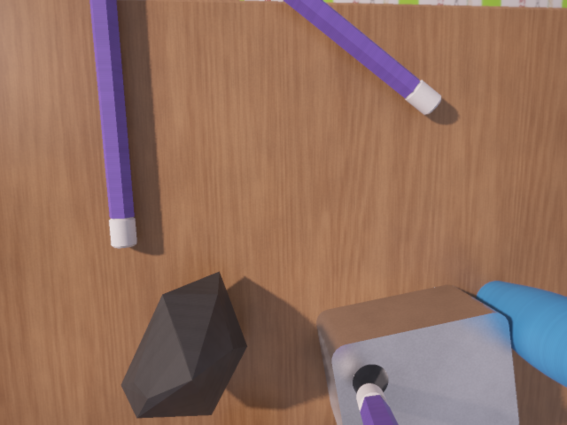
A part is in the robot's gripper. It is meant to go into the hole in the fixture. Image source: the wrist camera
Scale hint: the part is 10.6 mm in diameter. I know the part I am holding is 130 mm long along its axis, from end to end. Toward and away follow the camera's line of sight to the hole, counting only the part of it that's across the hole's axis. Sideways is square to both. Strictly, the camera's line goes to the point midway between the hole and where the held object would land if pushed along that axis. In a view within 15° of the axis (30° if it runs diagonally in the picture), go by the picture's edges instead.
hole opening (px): [370, 381]
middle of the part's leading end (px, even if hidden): [370, 397]
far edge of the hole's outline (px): [378, 396]
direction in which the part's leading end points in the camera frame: [0.11, 0.16, 0.98]
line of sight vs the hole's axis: 36 deg
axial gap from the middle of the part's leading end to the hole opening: 6.7 mm
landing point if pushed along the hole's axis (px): [365, 387]
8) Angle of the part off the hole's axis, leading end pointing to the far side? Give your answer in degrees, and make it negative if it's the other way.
20
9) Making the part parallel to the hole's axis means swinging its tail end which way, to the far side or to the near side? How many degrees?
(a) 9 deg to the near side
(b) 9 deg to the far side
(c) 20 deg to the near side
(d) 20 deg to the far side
d
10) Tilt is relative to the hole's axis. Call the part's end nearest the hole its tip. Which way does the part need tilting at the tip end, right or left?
Left
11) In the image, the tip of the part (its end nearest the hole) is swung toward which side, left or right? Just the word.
right
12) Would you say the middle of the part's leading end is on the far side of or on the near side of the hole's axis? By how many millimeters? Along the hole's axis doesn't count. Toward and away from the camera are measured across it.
far side, 1.0 mm
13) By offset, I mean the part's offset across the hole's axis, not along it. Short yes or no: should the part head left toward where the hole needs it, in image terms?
No
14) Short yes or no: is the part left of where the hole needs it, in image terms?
Yes
